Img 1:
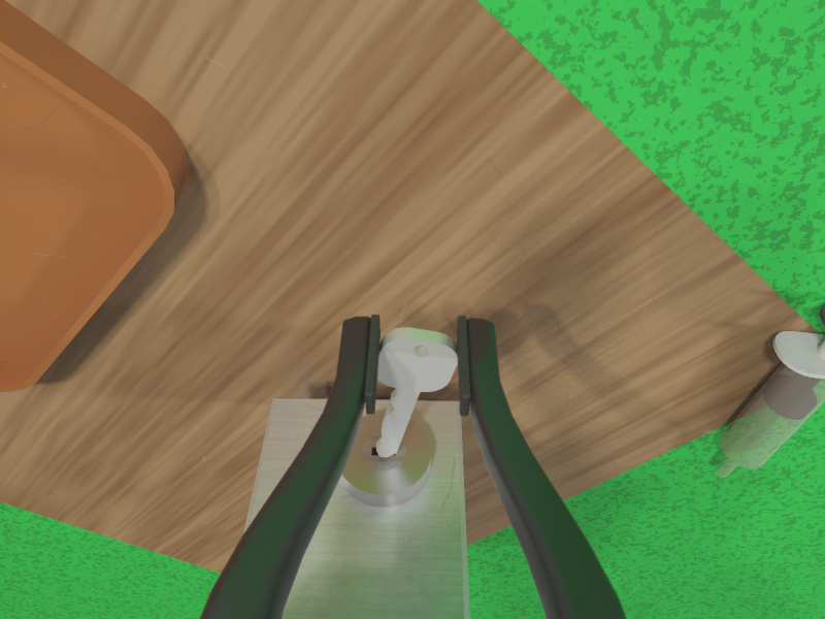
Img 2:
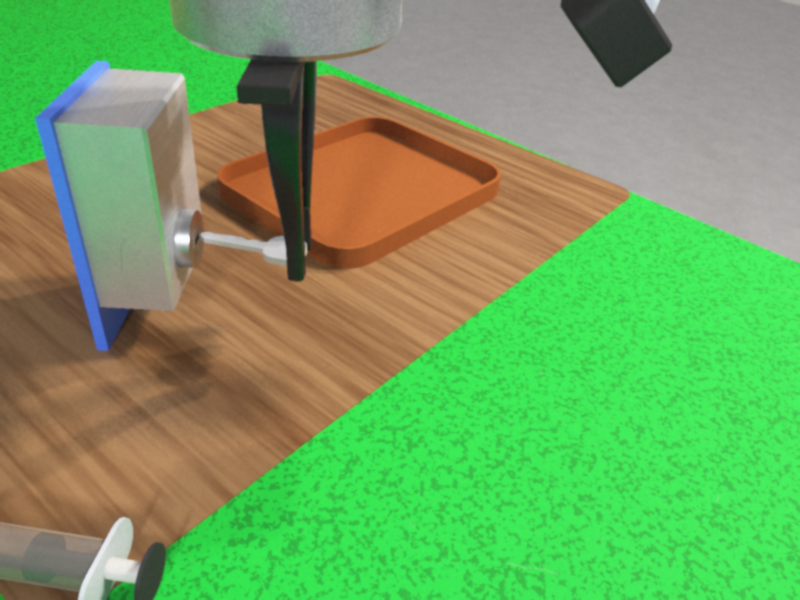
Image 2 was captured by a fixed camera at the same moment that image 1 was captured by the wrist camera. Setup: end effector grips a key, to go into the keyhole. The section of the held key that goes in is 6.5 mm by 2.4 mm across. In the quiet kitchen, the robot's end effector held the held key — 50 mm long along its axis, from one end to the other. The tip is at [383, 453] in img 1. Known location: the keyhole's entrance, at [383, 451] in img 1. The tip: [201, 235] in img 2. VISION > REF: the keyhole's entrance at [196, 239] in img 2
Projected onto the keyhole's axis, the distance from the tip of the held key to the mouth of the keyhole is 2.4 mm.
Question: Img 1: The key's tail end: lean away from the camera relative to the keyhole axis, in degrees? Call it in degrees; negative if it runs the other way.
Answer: -1

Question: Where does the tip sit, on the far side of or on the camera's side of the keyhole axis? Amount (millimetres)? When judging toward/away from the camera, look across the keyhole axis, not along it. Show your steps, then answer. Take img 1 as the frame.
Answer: Img 1: tip at [383, 453], keyhole at [383, 451]
Img 2: tip at [201, 235], keyhole at [196, 239]
Let g be the gap along the axis, d the offset away from img 1's camera, and s the offset to the right in img 1
s ≈ -0.1 mm
In img 1 it looks -0.5 mm out along the axis: 0.54 g + 0.84 d = -0.5
In img 2 it looks 2.0 mm out along the axis: 0.97 g + 0.16 d - 0.2 s = 2.0
Solving: g = 2.4 mm, d = -2.1 mm
So: 2.1 mm to the camera's side

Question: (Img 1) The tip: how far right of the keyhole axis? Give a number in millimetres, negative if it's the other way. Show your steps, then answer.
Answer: Tip at [383, 453], keyhole at [383, 451]
Gap along the axis ≈ 2.4 mm
Pushed straight in, it lands at [383, 458]
Its miss has a component of 0.5 px left
Scale that way ≈ 3.53 px/mm
Offset = 0.5 / 3.53 = 0.1 mm
So: -0.1

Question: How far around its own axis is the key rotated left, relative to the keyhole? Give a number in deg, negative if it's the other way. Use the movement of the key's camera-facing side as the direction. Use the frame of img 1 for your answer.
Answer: 0
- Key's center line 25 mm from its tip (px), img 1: [401, 400]
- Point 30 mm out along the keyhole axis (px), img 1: [380, 385]
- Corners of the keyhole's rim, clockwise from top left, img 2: [198, 232], [198, 237], [195, 245], [194, 240]
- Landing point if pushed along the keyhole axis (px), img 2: [196, 235]

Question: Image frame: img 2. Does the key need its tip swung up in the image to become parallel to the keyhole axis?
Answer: No

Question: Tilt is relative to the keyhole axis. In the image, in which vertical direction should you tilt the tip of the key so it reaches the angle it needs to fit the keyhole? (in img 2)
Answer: Down
